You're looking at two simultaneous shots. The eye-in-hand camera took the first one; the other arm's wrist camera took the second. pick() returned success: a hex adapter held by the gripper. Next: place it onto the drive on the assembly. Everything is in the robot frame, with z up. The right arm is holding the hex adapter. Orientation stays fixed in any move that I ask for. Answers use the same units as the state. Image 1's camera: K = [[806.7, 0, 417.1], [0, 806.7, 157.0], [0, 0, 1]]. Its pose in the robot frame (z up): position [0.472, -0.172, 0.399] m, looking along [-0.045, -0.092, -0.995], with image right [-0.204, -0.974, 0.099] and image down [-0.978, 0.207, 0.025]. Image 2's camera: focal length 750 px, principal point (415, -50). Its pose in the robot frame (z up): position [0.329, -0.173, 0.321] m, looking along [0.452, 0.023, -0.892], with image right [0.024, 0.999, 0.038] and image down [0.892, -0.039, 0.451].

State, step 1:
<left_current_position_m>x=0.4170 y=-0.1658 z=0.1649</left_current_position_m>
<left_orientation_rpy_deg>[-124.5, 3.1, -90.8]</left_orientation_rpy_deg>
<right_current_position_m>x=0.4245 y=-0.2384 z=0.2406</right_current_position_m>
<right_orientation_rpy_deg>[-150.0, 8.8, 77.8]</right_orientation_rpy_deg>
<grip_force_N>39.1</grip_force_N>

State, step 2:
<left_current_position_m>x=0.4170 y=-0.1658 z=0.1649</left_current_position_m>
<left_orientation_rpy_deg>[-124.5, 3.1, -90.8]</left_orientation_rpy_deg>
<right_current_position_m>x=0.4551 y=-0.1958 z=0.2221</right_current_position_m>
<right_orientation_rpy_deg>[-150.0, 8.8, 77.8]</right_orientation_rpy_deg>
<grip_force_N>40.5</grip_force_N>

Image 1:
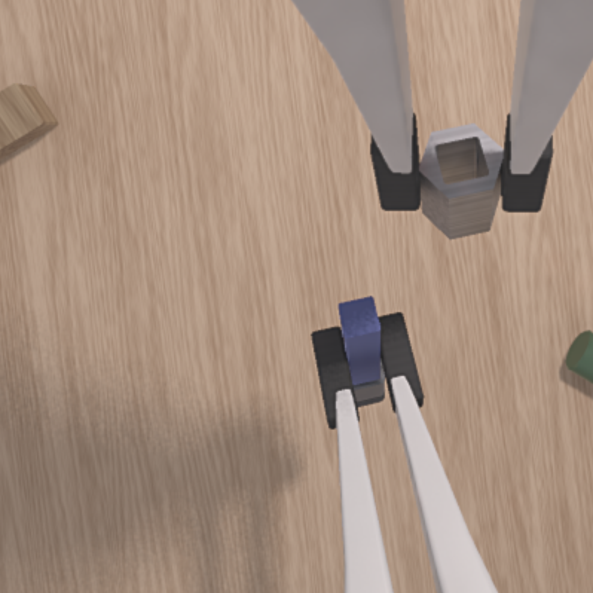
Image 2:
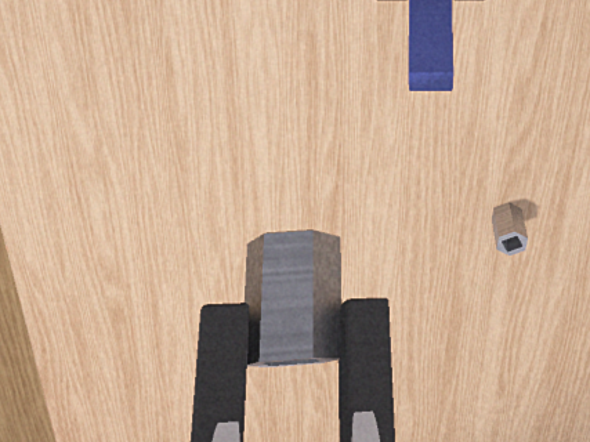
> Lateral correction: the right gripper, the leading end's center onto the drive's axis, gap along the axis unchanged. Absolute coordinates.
x=0.4443 y=-0.1679 z=0.2297
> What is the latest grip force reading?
40.5 N
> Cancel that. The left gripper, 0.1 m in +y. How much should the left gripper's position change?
x=0.0000 y=0.1000 z=0.0000
